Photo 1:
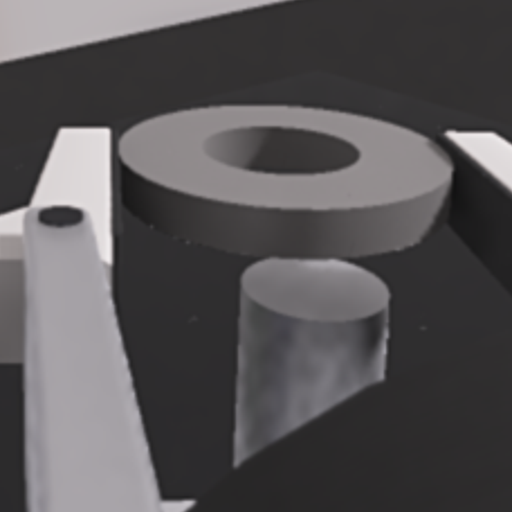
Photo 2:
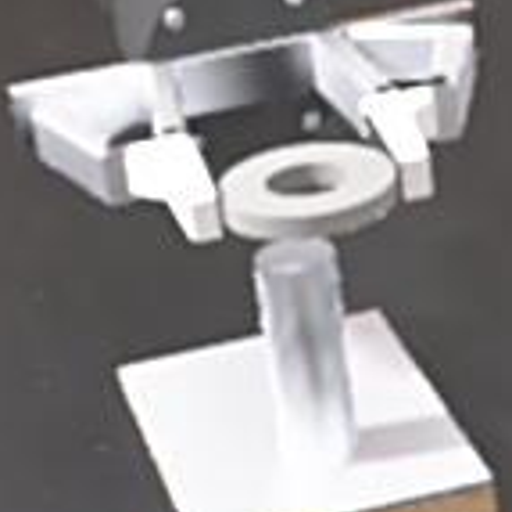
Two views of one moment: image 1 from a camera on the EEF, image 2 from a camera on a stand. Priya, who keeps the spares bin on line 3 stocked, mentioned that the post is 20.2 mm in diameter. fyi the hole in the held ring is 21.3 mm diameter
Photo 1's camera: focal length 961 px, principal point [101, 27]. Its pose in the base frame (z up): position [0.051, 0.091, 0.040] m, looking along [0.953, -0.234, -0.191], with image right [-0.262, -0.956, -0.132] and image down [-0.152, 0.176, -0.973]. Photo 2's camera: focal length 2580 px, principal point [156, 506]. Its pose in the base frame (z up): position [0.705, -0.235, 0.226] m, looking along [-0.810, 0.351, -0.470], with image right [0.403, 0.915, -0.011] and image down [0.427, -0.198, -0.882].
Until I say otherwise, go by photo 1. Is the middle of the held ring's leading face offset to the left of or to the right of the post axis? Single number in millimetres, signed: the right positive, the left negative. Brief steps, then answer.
Leading end at [278, 192], post at [314, 286]
Gap along the axis ≈ 13.3 mm
Pushed straight on, it lands at [274, 283]
Its miss has a component of 40.0 px to the left
Scale that way ≈ 7.31 px/mm
Offset = 40.0 / 7.31 = 5.5 mm
Final answer: -5.5
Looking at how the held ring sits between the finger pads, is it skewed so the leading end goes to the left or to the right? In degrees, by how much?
0°
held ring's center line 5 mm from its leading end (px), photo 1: [279, 157]
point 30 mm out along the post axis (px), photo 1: [325, 76]
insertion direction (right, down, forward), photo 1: [-0.01, 0.98, 0.19]
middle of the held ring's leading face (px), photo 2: [309, 202]
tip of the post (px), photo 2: [294, 254]
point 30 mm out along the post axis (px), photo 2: [279, 143]
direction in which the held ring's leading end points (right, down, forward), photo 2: [0.14, 0.86, 0.49]
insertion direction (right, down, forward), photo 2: [0.15, 0.86, 0.49]
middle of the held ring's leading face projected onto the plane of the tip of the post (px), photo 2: [315, 251]
